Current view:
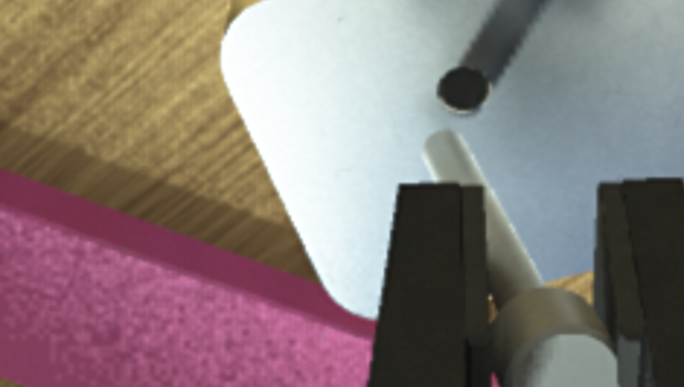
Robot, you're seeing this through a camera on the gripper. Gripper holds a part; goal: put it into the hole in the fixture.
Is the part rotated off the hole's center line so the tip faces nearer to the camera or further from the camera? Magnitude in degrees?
14° further
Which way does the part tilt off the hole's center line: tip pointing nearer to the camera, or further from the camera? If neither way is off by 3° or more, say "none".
Further
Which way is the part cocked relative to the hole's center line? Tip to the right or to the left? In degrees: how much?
10° left
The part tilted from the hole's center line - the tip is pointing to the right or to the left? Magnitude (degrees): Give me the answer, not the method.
10° left
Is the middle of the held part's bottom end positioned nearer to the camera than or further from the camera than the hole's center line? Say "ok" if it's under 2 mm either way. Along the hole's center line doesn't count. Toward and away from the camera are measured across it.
Further
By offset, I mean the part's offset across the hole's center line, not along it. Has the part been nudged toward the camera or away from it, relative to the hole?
Away from it
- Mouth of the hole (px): [464, 90]
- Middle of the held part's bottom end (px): [444, 150]
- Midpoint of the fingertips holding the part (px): [538, 277]
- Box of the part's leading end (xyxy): [422, 129, 466, 171]
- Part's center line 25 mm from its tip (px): [492, 242]
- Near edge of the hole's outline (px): [463, 68]
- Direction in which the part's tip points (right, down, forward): [-0.17, -0.41, 0.90]
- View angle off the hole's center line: 32°
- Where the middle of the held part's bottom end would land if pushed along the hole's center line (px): [444, 130]
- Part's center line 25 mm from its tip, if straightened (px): [446, 299]
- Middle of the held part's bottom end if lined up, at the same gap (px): [464, 110]
